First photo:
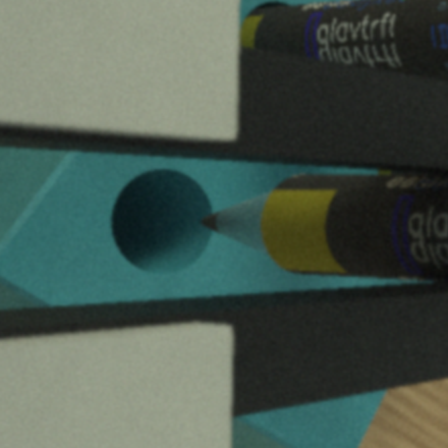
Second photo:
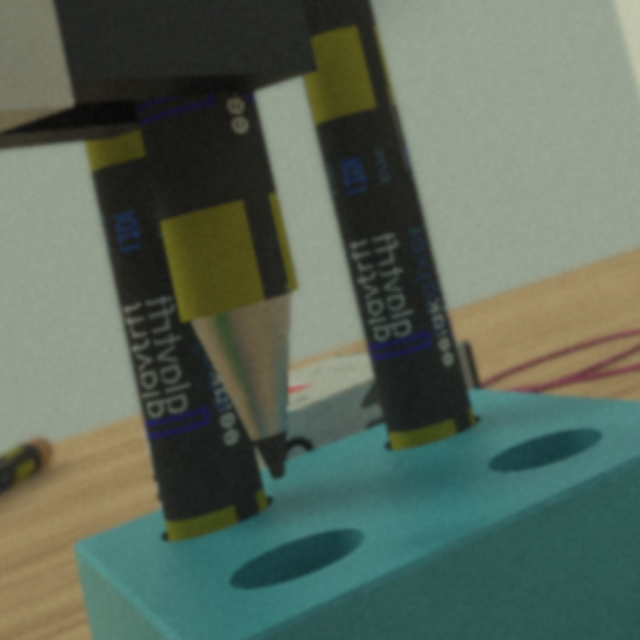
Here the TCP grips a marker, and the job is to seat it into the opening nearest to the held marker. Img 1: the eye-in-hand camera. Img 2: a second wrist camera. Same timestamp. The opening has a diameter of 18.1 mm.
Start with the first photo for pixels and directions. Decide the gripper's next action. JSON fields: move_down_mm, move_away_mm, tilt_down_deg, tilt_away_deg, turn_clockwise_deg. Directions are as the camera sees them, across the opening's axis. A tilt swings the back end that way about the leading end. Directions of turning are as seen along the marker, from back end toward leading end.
{"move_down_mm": 0.1, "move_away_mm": 0.1, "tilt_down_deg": 0, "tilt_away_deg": 0, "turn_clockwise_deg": 0}
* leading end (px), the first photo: (205, 221)
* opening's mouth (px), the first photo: (164, 221)
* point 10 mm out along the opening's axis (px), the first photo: (203, 222)
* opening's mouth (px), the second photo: (298, 557)
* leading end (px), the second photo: (279, 477)
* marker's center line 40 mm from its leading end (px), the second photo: (214, 183)
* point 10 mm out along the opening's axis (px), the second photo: (281, 480)
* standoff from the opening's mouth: 10.5 mm
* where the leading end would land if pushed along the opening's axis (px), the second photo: (297, 557)
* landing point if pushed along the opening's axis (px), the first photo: (163, 220)
